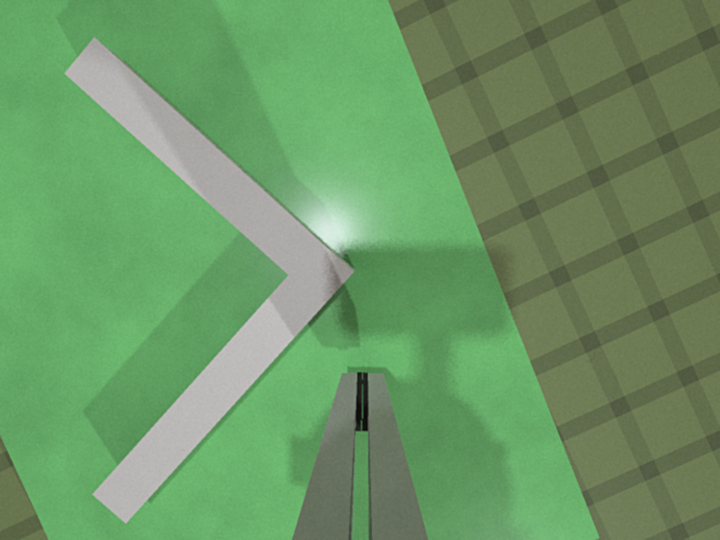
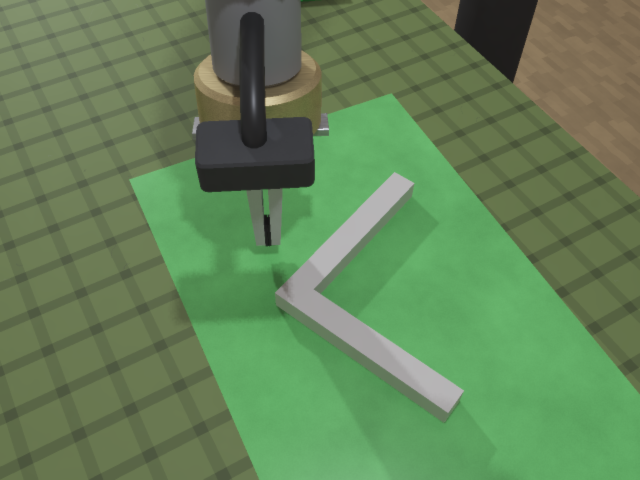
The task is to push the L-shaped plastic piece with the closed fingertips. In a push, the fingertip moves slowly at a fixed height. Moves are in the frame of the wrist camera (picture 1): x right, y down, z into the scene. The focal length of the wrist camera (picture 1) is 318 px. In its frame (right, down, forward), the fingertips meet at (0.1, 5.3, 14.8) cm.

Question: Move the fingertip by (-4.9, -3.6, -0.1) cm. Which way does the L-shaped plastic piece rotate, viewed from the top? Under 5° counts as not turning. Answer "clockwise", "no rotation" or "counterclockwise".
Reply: no rotation

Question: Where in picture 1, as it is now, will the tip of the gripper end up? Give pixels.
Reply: (256, 308)

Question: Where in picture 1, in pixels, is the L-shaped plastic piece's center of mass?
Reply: (216, 282)

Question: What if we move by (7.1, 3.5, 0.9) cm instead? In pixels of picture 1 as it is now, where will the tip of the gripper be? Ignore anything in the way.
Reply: (505, 448)
